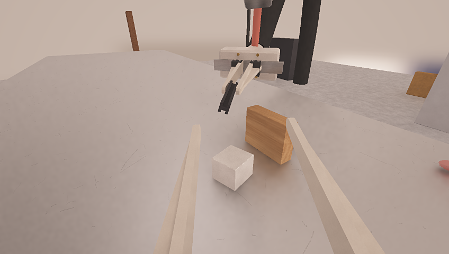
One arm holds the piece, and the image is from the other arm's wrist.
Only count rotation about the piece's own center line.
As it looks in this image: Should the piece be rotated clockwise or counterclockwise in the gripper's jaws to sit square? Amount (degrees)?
counterclockwise, 17.2°
